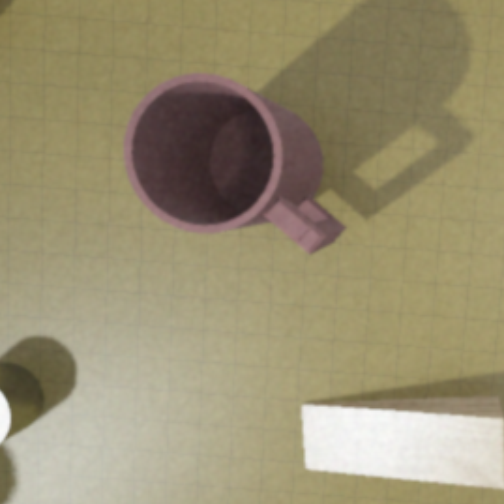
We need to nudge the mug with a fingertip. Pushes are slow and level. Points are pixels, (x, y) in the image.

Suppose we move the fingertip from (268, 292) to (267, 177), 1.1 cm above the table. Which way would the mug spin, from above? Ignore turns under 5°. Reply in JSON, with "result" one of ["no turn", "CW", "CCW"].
{"result": "no turn"}
